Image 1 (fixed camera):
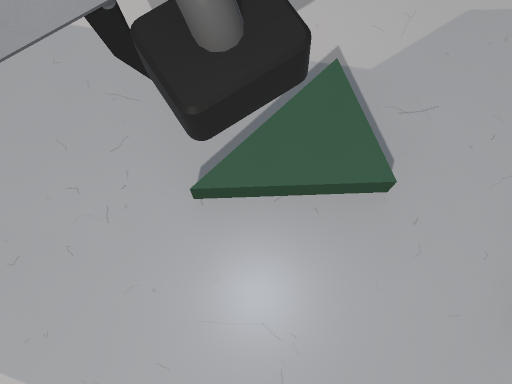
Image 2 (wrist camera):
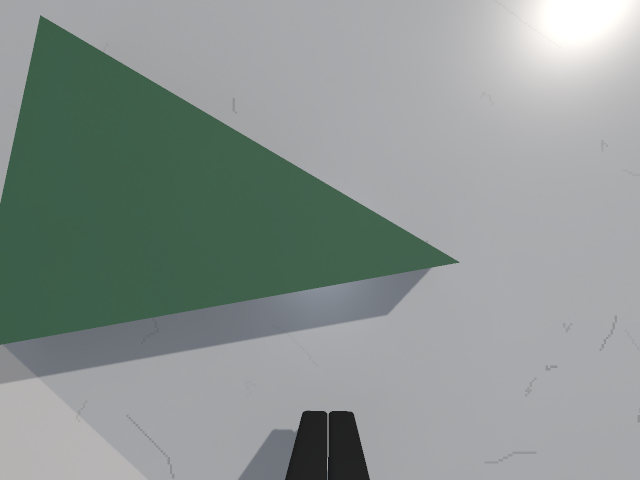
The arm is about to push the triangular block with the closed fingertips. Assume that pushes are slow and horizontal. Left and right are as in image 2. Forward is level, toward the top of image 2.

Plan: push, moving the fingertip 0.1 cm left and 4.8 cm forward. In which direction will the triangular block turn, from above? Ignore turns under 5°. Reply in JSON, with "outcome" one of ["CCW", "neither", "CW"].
{"outcome": "CCW"}
